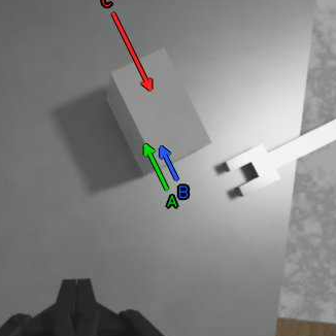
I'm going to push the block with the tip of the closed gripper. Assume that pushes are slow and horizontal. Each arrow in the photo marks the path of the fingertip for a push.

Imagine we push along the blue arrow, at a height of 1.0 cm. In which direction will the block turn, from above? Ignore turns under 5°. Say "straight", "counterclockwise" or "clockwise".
straight
